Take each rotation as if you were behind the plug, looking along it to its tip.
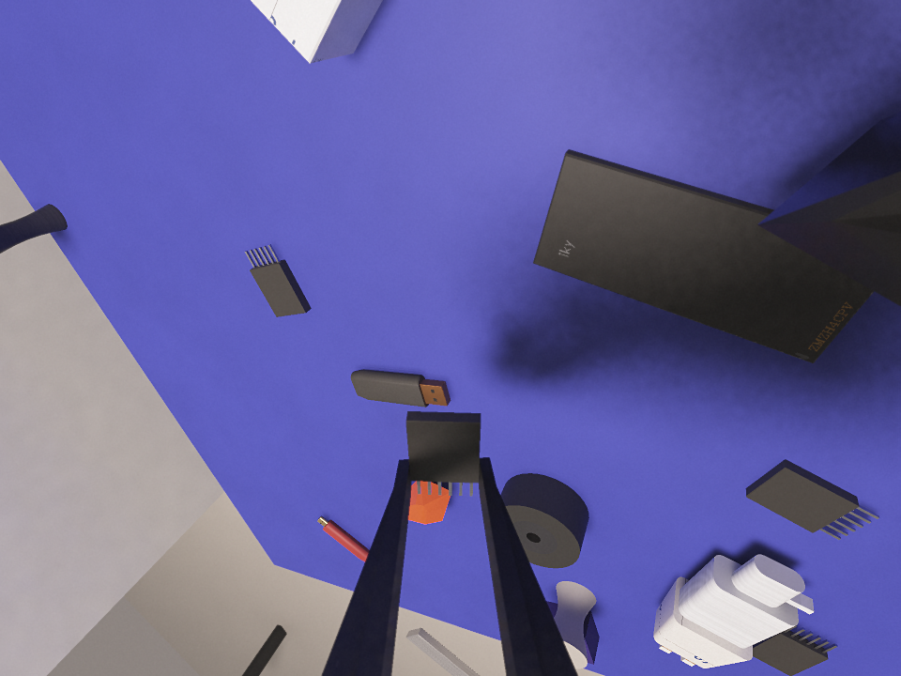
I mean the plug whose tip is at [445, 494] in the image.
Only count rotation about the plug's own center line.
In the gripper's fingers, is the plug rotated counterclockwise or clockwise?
clockwise
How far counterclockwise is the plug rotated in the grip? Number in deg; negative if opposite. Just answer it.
-4
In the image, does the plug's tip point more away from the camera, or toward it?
away
